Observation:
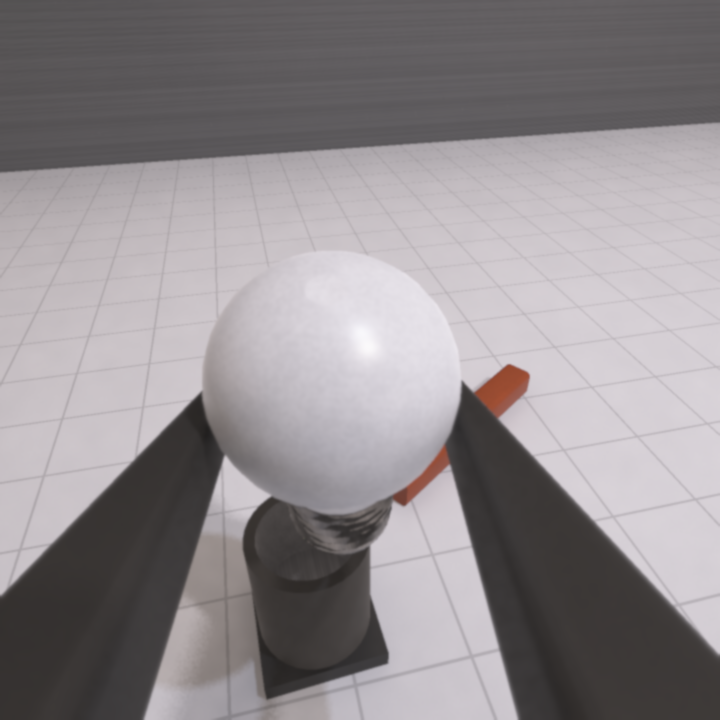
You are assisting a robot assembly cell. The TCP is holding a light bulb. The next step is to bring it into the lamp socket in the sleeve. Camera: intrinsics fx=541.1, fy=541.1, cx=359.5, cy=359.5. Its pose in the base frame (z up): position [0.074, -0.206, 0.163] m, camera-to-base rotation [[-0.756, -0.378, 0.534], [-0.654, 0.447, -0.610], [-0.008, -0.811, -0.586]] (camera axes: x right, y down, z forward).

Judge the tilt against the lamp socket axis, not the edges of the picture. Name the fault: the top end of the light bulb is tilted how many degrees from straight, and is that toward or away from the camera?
16.0 degrees toward the camera
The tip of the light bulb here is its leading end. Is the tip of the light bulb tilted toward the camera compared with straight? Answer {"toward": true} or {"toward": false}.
{"toward": false}
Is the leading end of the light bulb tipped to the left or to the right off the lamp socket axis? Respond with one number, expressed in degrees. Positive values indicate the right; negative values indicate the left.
1.4
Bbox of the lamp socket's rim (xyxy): [254, 493, 357, 580]
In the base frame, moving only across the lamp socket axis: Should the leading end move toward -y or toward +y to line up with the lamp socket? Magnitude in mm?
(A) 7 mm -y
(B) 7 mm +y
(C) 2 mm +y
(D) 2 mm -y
B
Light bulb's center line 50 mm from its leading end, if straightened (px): [334, 340]
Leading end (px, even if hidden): [341, 505]
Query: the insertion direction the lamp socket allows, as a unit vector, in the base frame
[0.00, 0.00, -1.00]
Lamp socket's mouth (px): [306, 533]
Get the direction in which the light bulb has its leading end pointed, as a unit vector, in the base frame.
[0.19, -0.20, -0.96]
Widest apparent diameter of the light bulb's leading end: 94 px
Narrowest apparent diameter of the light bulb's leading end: 89 px
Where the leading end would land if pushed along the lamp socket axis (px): [342, 530]
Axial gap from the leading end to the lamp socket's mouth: 10 mm
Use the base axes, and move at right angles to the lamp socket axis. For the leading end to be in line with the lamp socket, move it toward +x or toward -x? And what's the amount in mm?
+x, 6 mm
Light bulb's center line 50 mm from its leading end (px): [333, 392]
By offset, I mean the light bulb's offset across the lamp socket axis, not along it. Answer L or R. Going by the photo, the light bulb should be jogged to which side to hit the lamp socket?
L
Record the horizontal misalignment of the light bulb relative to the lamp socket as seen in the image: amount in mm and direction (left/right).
9 mm right
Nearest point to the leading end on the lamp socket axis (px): [304, 508]
